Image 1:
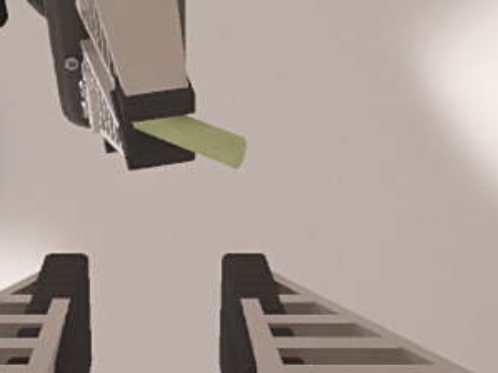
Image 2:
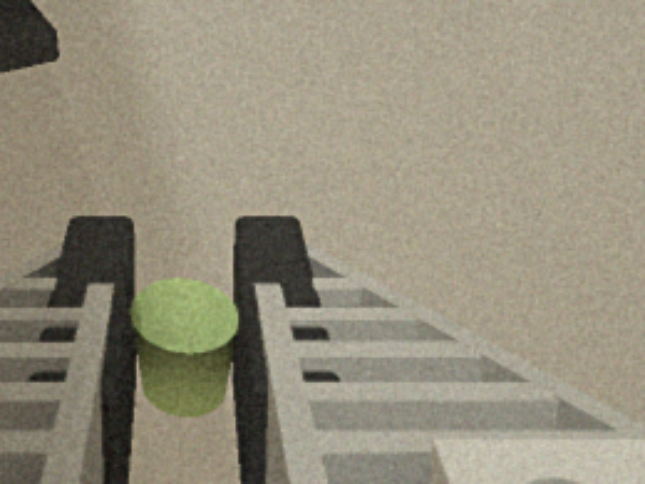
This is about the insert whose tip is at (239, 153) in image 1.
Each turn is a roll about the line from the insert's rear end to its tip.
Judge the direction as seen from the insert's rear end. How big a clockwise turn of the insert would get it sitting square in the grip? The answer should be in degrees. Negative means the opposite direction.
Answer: -8
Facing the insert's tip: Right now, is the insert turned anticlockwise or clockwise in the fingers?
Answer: Anticlockwise
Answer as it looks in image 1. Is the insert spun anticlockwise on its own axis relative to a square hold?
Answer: Yes
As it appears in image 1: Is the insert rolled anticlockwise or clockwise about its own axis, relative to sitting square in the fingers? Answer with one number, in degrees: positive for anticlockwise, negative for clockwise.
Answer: +8
